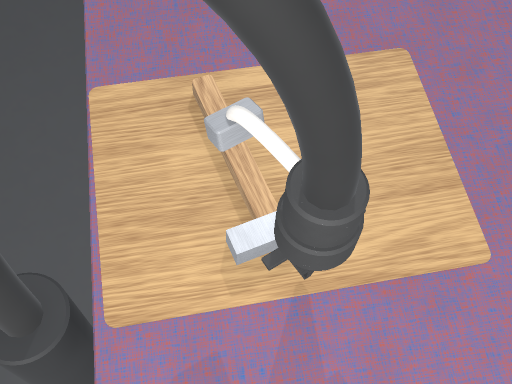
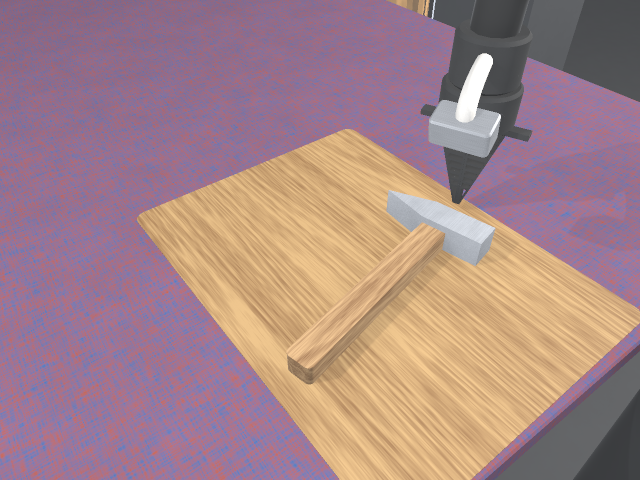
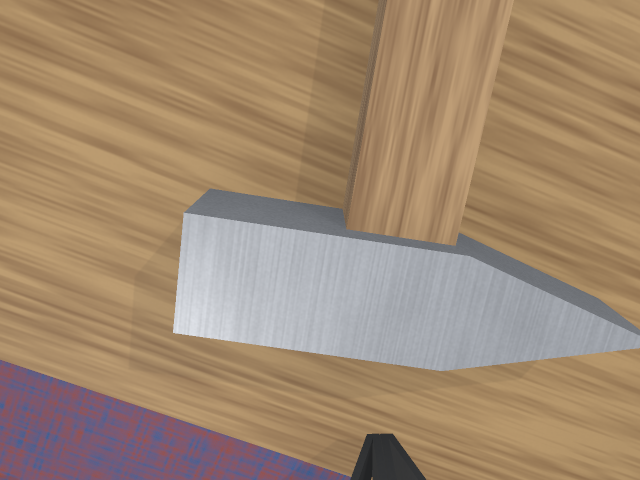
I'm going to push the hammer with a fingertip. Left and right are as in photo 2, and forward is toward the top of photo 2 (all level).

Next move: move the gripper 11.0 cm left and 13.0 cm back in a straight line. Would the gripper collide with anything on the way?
Yes.
